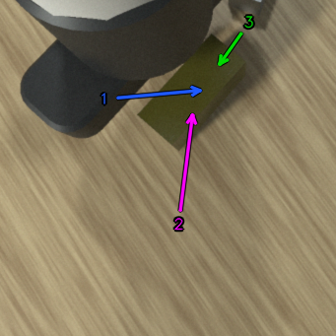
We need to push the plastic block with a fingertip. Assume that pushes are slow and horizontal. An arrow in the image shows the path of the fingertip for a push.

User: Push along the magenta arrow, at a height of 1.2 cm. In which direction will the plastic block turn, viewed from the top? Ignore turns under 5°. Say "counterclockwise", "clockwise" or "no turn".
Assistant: clockwise
